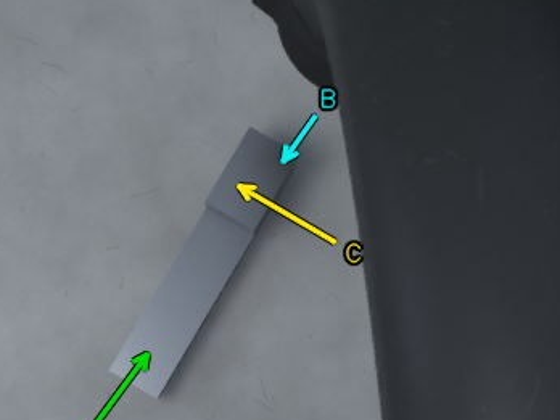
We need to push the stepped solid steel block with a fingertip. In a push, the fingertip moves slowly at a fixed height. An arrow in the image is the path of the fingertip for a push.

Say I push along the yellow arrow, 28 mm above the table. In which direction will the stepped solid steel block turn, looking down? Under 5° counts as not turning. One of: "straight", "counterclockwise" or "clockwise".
counterclockwise
